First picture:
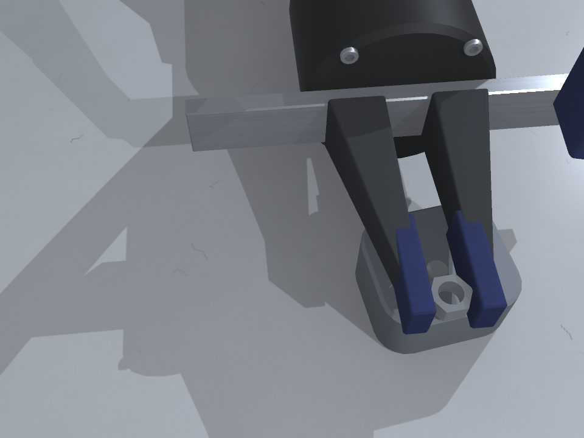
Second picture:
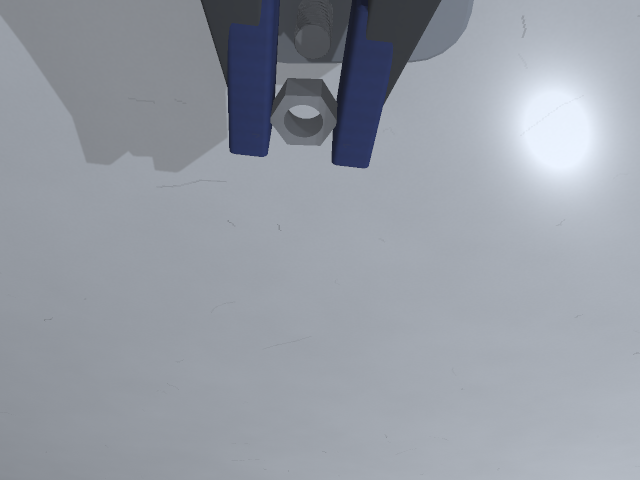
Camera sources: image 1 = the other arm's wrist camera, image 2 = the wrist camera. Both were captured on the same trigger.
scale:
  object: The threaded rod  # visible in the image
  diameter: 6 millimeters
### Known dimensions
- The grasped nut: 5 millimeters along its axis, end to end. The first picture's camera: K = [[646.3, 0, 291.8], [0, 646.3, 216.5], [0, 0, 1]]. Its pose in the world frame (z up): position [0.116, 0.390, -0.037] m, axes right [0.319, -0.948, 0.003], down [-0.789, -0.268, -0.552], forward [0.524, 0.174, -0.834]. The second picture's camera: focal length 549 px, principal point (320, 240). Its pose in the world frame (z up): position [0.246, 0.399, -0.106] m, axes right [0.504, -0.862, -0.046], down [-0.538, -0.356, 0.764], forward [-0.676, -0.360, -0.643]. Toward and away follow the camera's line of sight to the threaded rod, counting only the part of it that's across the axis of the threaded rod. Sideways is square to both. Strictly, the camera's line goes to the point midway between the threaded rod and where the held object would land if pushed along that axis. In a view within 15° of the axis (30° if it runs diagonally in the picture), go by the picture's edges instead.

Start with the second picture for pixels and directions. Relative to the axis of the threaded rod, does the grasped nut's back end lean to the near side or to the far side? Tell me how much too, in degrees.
1.1° to the near side

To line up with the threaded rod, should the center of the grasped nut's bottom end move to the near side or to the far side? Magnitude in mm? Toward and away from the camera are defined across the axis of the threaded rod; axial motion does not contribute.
10.2 mm to the near side

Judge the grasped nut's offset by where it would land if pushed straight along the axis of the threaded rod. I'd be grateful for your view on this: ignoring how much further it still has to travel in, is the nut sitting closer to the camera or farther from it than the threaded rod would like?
farther

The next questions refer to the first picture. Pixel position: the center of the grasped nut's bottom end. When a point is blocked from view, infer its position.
(447, 302)

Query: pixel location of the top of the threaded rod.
(437, 269)

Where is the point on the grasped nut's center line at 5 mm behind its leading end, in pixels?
(451, 293)

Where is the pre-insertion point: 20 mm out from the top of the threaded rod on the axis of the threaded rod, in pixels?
(453, 227)

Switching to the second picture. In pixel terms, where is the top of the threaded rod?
(312, 43)

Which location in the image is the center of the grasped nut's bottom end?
(305, 102)

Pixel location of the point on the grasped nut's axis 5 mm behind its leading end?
(303, 121)

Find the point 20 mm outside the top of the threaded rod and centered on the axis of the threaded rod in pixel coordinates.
(304, 124)

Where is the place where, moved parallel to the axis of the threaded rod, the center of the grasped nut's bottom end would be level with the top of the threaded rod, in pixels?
(305, 98)

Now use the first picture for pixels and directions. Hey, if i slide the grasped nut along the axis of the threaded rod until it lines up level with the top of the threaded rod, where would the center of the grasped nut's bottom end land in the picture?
(445, 305)
